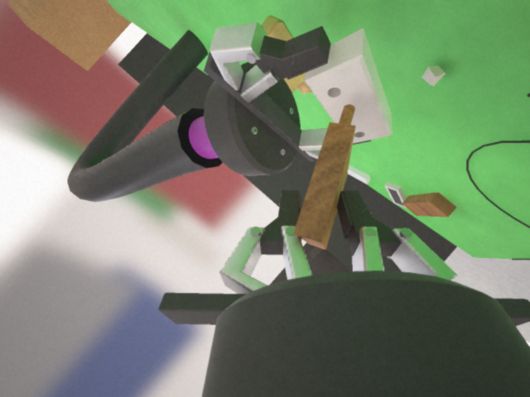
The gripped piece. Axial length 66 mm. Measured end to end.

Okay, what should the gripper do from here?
Tilt the gripped piece's tail end 12 deg right, pivoting on its leading end. Turn it 23 deg counterclockwise, as seen from its tail end. Then guide it straight in.
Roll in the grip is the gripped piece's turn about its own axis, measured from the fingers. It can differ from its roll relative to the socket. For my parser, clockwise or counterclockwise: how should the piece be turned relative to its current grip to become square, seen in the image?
clockwise
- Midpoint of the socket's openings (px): (348, 116)
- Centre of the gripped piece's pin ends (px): (346, 132)
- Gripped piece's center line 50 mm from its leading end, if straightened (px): (342, 217)
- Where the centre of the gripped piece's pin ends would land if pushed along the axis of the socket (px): (347, 116)
